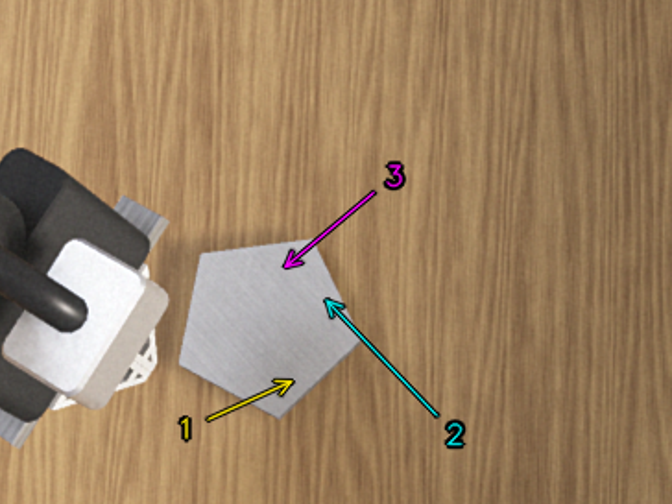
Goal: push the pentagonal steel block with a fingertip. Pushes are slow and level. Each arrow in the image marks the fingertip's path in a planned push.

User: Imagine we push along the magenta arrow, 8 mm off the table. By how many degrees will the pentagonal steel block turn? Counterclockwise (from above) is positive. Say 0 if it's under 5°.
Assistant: 13
